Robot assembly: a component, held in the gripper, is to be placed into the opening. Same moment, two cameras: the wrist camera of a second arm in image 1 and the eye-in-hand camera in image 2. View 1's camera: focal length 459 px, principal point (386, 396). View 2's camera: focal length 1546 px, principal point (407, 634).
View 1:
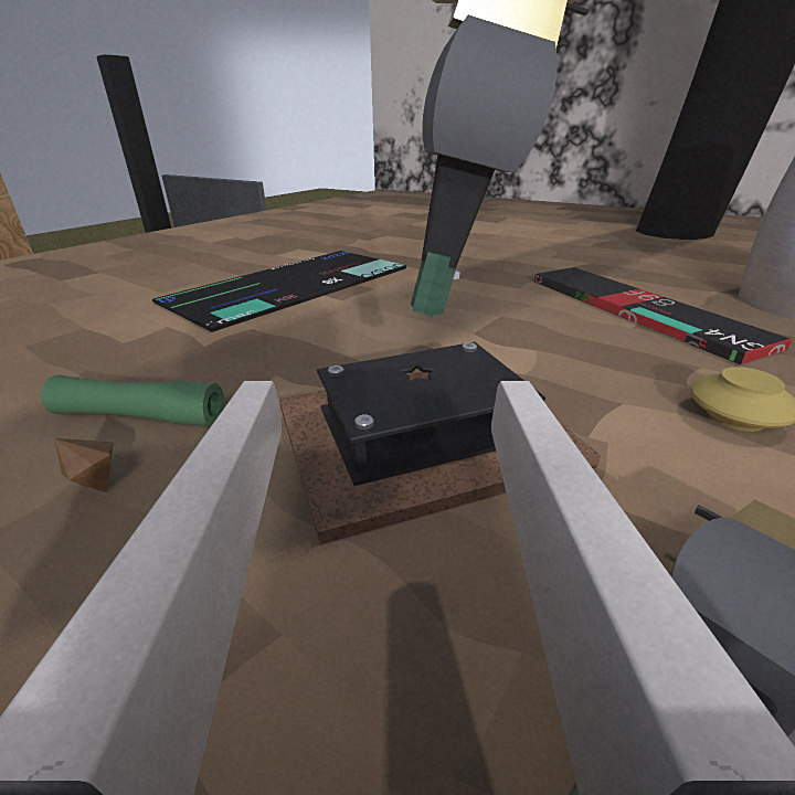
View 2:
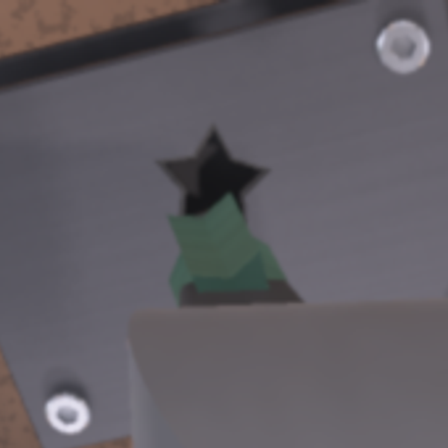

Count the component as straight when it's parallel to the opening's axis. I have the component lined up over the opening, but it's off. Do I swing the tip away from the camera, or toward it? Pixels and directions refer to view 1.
Away from the camera.
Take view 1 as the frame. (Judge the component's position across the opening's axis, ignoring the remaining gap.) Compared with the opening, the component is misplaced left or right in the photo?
Right
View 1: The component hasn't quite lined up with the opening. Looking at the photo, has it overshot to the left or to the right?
It has overshot to the right.
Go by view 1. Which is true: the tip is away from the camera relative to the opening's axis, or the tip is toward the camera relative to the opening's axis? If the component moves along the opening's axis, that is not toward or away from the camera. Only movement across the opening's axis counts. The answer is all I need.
away
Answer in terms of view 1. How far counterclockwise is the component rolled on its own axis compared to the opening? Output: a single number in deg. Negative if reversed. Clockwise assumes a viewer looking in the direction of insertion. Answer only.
-17
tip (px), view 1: (425, 311)
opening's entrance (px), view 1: (418, 372)
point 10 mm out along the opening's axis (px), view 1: (418, 344)
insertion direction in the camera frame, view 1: [0.02, 0.86, 0.51]
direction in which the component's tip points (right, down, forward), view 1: [-0.22, 0.87, 0.45]
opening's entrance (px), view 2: (212, 183)
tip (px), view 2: (212, 244)
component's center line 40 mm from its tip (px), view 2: (285, 407)
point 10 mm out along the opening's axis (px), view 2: (203, 215)
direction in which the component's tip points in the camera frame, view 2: [-0.25, -0.53, 0.81]
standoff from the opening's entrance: 20.8 mm
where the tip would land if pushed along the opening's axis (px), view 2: (231, 175)
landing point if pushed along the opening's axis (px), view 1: (423, 370)
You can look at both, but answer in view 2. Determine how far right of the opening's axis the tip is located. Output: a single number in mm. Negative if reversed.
1.7
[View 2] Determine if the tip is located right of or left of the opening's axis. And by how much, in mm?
right, 1.7 mm
